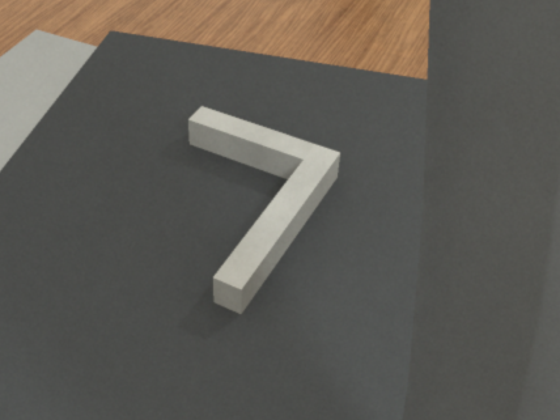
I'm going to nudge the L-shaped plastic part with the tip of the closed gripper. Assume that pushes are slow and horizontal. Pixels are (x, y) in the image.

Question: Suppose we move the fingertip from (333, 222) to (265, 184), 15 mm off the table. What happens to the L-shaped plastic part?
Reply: It slides along with almost no turn.
